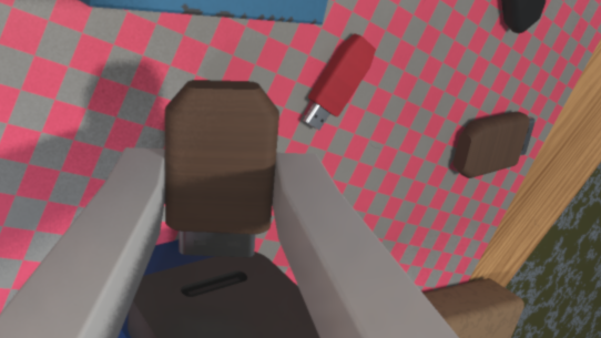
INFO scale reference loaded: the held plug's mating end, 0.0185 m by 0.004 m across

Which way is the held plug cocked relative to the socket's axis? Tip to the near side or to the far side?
Far side
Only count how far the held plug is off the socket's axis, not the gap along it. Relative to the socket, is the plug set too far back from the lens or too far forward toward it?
Too far forward toward the lens, 1.5 mm.
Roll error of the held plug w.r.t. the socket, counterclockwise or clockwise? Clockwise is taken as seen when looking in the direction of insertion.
Clockwise
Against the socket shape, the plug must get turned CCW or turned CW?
CCW
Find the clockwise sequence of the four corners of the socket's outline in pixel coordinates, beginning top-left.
(177, 287), (240, 269), (250, 279), (186, 298)
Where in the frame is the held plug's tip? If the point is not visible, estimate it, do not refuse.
(216, 251)
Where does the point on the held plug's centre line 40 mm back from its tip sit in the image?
(222, 100)
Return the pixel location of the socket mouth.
(214, 283)
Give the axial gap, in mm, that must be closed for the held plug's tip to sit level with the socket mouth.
10.4 mm
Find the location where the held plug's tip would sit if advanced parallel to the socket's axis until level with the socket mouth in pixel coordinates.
(212, 286)
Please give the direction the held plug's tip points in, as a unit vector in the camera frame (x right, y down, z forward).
[-0.01, 0.93, 0.37]
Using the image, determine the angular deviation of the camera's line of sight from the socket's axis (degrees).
53 deg
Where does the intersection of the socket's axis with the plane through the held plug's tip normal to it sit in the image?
(218, 248)
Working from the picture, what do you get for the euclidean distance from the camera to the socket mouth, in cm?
15.2 cm
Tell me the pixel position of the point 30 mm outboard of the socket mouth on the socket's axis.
(227, 178)
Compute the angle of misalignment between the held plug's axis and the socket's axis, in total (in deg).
4 deg
